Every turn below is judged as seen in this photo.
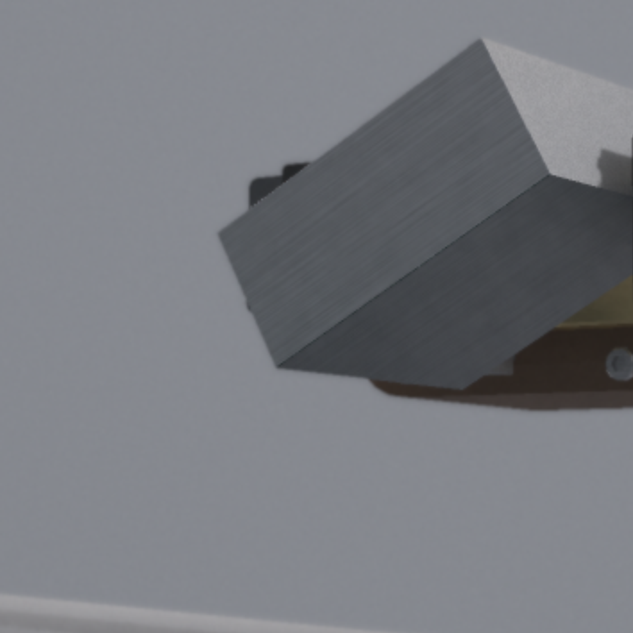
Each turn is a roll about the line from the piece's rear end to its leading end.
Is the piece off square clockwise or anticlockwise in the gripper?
anticlockwise
